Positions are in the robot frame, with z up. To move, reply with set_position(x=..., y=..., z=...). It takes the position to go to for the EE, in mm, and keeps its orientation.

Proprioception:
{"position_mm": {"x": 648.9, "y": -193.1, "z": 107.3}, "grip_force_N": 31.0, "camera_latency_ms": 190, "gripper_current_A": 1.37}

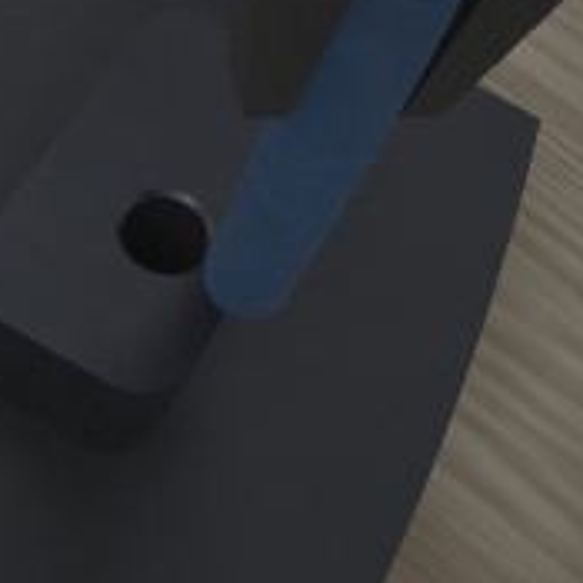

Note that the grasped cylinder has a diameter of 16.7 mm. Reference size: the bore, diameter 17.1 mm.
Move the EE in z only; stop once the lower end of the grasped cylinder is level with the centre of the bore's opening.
set_position(x=648.9, y=-193.1, z=105.0)
